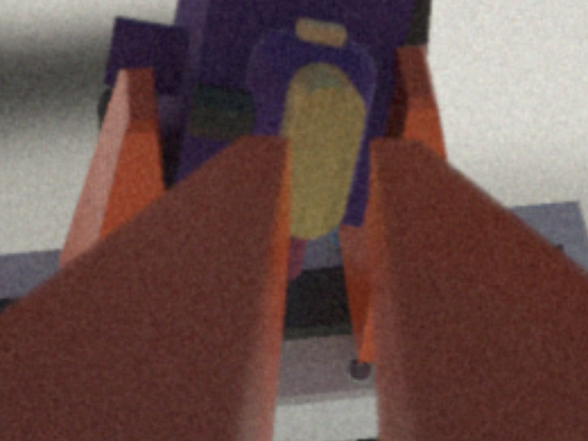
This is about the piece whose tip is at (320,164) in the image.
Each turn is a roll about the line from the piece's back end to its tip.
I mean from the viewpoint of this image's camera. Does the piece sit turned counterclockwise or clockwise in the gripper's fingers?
Clockwise

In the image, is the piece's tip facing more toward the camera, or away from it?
Toward
